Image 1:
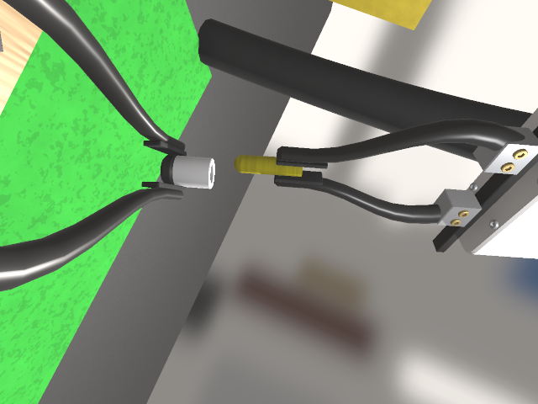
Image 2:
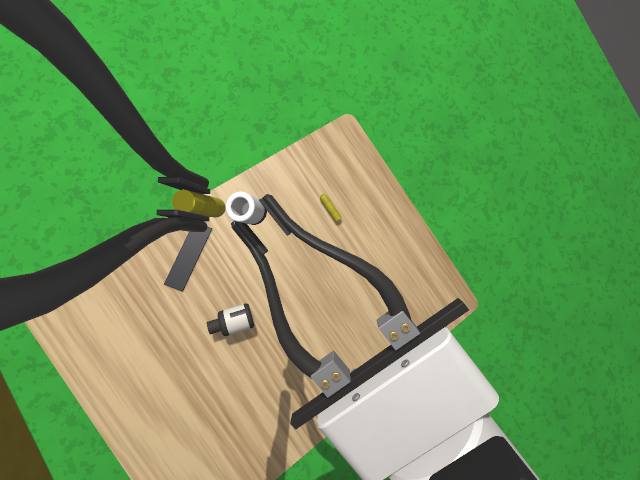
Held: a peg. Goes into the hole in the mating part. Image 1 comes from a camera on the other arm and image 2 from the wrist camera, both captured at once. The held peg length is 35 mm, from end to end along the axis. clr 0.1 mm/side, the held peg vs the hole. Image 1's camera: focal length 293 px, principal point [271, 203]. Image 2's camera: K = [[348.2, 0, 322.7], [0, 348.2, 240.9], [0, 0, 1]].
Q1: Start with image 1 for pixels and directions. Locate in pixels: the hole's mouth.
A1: [212, 173]
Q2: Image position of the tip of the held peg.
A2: [233, 163]
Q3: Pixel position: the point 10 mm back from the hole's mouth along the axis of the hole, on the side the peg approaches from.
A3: [231, 175]
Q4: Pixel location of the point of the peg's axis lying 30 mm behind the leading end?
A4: [291, 167]
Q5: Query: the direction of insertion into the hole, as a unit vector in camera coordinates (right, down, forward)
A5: [-1.00, -0.07, -0.03]
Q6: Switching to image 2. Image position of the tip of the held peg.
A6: [219, 208]
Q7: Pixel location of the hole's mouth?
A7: [239, 206]
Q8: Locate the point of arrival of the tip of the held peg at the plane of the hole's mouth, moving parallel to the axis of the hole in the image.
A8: [227, 210]
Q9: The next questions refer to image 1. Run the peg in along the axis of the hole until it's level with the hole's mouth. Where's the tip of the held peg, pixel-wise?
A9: [213, 161]
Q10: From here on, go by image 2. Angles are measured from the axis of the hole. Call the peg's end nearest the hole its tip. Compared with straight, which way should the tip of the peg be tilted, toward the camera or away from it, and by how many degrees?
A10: Toward the camera, 3°
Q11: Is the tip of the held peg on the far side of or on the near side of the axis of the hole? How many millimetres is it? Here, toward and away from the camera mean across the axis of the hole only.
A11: Far side, 5 mm
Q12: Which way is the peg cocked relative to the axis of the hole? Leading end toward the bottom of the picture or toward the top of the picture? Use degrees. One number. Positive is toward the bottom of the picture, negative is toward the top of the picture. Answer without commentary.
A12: -2
